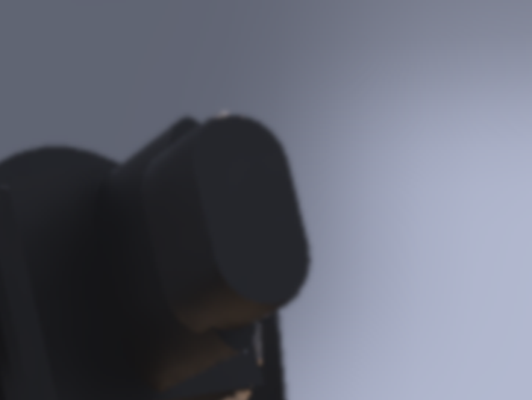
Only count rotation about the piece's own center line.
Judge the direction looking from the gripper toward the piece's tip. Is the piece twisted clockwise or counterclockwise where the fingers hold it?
clockwise
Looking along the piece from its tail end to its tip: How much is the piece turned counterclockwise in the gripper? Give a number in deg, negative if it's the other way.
-8.3
